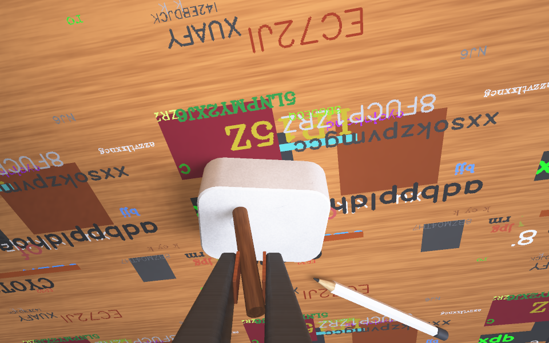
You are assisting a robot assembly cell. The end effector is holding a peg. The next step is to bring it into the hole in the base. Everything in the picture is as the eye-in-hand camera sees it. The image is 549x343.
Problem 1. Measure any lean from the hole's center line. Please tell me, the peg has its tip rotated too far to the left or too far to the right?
Too far to the left.
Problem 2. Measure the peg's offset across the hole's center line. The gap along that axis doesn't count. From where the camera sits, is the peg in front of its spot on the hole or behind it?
in front
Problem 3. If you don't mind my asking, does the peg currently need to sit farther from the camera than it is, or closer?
farther
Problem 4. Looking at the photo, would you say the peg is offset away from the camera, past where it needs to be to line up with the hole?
No
